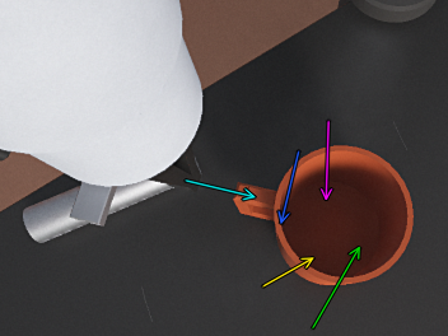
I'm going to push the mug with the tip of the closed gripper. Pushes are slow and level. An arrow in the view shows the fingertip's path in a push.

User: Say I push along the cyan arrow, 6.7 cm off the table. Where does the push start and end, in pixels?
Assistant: From (185, 180) to (254, 196)

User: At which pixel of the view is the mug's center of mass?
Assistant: (326, 221)

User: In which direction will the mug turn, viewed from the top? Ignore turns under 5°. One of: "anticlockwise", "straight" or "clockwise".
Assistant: straight
